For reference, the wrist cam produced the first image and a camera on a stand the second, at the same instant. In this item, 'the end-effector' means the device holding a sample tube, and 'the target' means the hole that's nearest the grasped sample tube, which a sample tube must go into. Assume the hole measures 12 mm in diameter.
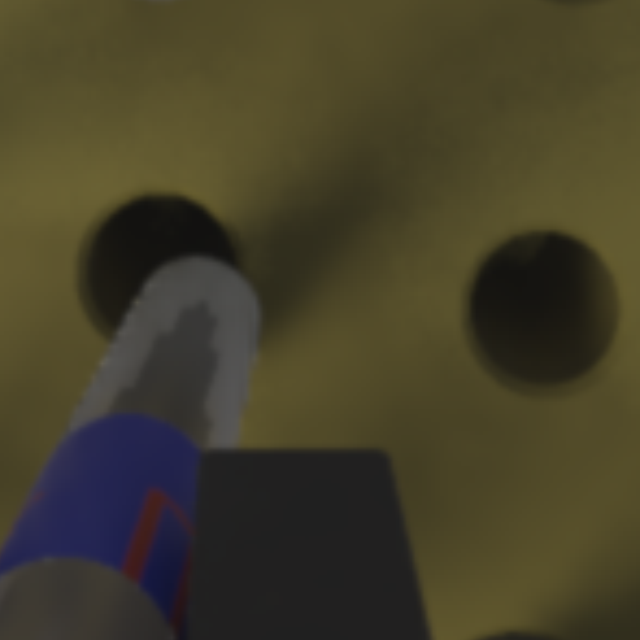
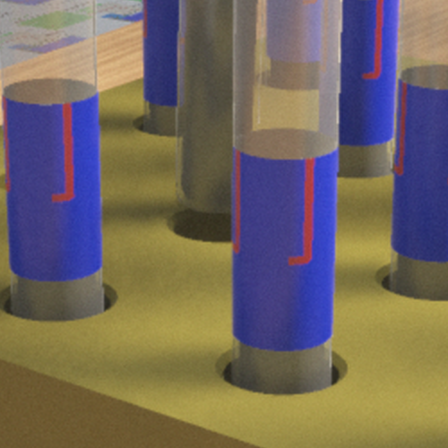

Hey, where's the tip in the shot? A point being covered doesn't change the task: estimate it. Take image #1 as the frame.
[197, 322]
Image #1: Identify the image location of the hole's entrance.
[160, 272]
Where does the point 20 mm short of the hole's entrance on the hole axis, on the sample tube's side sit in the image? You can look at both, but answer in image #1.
[140, 347]
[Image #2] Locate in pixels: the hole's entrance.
[221, 223]
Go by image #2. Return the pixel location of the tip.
[215, 199]
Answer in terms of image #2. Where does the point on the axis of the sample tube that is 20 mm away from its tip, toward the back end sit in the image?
[220, 46]
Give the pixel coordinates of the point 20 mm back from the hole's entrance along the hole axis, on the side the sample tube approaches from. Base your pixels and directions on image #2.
[221, 66]
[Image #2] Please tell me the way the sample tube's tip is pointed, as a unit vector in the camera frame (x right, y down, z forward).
[-0.04, 0.90, 0.43]
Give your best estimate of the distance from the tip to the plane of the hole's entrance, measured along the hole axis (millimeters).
2 mm
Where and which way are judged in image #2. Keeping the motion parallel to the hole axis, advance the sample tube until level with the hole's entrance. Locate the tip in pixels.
[214, 211]
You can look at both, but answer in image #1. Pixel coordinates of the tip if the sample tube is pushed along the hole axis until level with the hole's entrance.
[198, 316]
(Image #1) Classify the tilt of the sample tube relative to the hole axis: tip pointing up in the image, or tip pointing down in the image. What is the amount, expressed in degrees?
down, 1.2°
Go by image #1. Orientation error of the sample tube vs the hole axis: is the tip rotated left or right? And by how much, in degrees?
right, 2.8°
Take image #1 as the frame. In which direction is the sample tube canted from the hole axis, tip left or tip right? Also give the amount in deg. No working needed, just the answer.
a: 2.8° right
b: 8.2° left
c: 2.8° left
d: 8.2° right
a
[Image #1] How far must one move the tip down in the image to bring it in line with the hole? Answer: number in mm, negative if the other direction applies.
-3
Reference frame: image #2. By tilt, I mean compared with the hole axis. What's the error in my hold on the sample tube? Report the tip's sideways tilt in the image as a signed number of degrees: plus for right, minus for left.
-1.8°
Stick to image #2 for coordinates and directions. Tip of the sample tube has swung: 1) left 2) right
1
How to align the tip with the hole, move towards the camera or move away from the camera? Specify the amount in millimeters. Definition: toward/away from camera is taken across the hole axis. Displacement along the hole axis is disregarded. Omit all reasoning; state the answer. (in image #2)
towards, 4 mm
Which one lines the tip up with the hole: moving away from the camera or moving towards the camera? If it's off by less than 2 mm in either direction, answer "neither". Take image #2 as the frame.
towards
